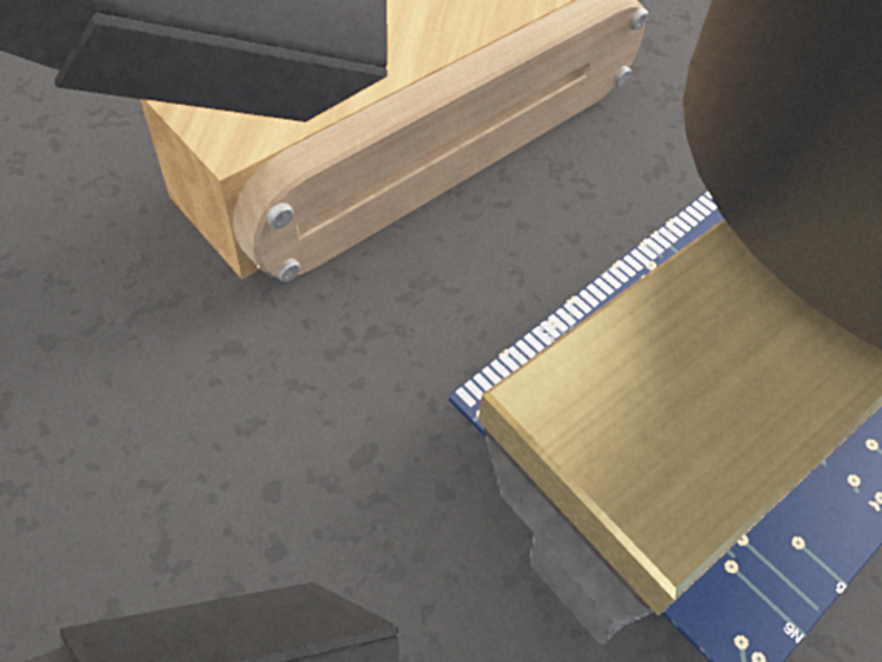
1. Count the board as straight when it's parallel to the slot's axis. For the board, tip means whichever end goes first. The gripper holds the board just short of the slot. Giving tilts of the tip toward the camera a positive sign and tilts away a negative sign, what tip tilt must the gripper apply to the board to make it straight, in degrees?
-2°
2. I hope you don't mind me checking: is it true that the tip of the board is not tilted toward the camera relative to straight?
No
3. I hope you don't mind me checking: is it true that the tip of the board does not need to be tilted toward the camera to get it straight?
Yes
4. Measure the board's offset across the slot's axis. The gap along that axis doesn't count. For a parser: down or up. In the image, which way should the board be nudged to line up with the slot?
up
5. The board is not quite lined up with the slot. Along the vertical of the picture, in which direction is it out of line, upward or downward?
Downward
